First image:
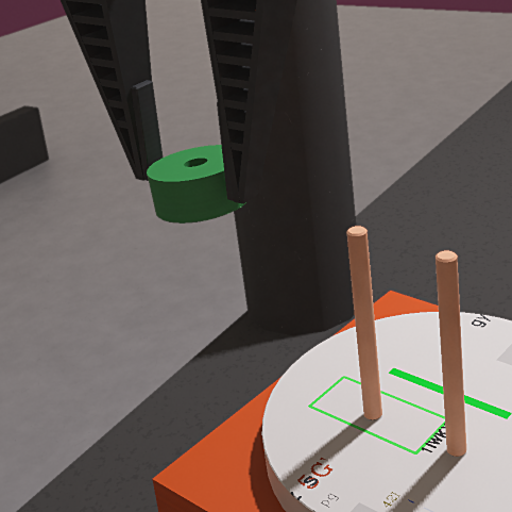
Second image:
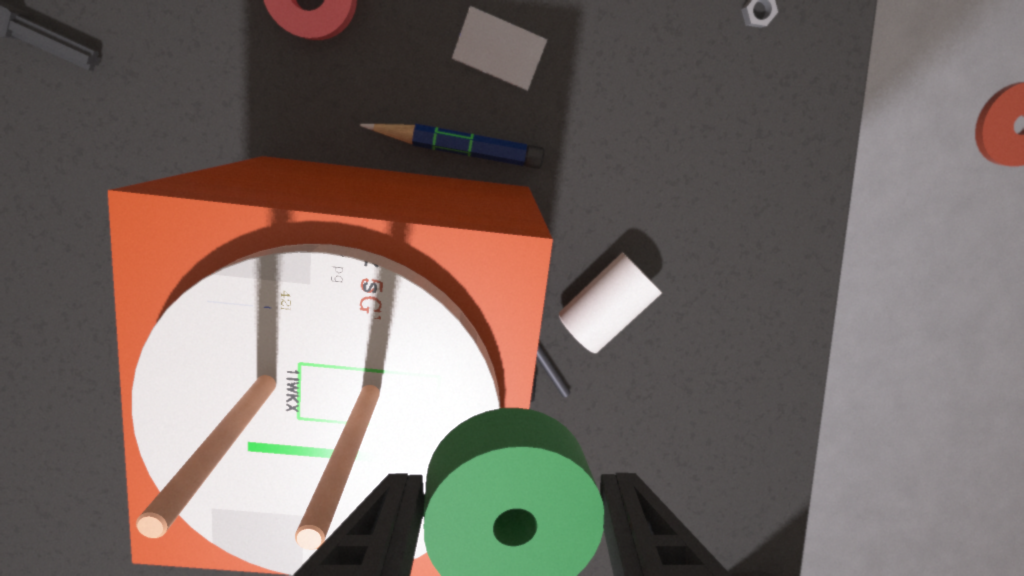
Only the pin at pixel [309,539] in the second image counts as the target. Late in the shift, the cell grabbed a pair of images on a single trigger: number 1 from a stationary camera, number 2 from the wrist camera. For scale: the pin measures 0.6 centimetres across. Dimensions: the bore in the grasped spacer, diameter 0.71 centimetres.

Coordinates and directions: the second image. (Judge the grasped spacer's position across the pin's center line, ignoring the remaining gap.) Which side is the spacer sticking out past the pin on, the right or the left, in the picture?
right
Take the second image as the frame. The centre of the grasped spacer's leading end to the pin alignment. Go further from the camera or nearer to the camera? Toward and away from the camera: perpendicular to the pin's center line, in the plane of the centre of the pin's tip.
Further
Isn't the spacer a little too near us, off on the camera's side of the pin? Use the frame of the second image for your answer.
Yes
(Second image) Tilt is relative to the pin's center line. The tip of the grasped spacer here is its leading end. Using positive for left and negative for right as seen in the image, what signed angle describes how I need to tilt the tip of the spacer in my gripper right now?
-4.2°
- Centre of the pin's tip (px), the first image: (356, 229)
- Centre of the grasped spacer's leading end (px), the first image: (203, 202)
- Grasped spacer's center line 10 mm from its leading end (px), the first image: (197, 171)
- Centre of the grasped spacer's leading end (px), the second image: (507, 479)
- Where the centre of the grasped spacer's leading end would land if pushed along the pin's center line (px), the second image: (505, 446)
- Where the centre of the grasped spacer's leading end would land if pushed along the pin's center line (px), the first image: (208, 236)
